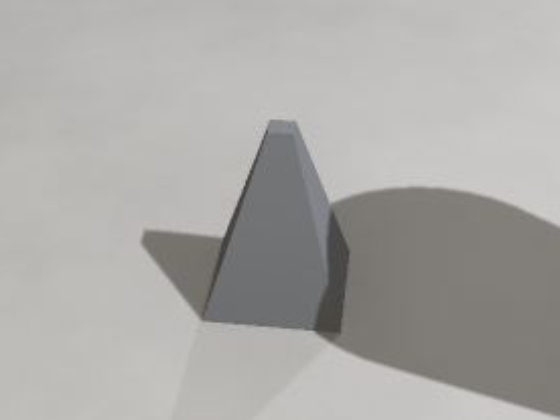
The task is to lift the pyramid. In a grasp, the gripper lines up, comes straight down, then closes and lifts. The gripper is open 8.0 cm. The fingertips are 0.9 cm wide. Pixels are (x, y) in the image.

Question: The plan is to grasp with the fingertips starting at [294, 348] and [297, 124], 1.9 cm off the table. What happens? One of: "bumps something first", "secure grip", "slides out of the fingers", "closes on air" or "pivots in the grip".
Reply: secure grip
